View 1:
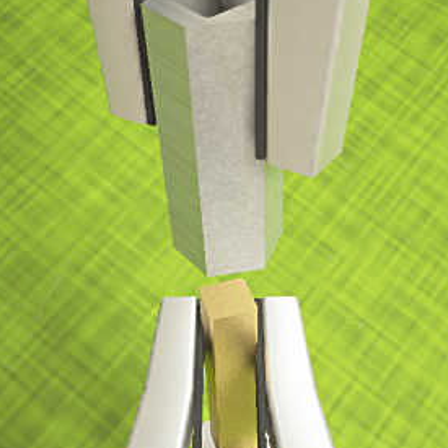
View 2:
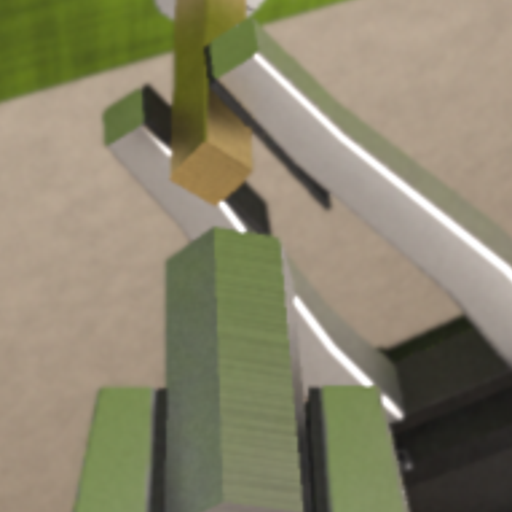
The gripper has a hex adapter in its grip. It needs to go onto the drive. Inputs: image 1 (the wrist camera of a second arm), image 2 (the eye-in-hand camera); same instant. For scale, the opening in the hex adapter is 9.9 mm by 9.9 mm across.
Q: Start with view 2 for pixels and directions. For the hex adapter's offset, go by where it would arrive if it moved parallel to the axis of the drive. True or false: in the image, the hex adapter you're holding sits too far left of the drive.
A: False

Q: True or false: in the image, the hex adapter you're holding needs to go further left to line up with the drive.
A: True

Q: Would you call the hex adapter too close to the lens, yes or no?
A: No

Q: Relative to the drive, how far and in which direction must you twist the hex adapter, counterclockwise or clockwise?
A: Twist it 22° clockwise.

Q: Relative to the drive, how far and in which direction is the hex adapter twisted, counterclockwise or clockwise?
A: It's twisted 22° counterclockwise.

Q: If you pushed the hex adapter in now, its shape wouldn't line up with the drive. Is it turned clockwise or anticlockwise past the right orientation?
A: It's turned anticlockwise past it.

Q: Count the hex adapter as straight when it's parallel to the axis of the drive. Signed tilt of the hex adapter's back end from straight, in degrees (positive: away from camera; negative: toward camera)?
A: +3°

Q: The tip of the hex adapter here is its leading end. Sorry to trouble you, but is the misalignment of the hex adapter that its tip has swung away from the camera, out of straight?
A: No

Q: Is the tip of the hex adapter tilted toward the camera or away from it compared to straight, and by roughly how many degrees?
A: Toward the camera, 3°
